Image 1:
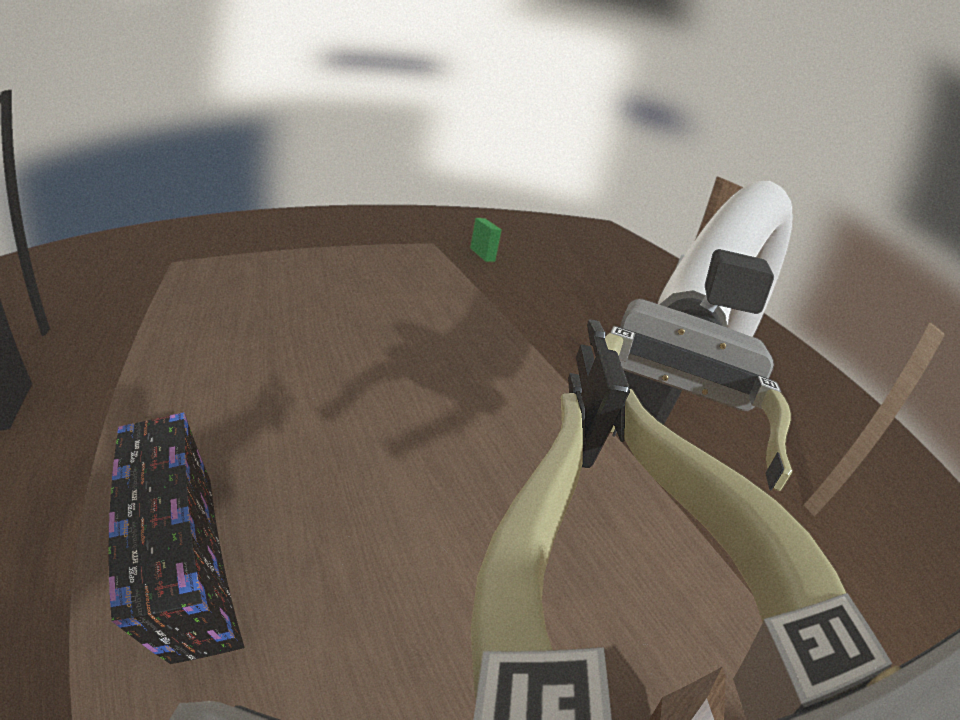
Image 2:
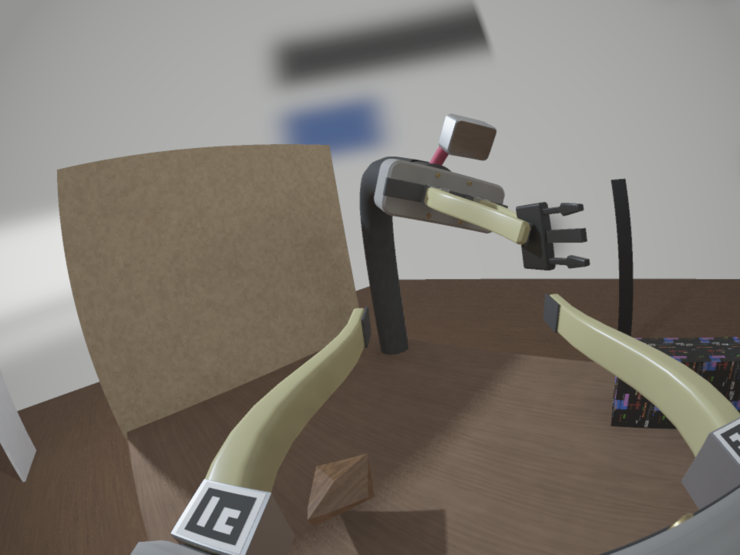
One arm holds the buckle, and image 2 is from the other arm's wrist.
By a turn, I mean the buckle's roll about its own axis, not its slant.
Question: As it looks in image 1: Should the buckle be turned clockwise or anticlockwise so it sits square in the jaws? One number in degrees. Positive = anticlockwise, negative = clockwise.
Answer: 18
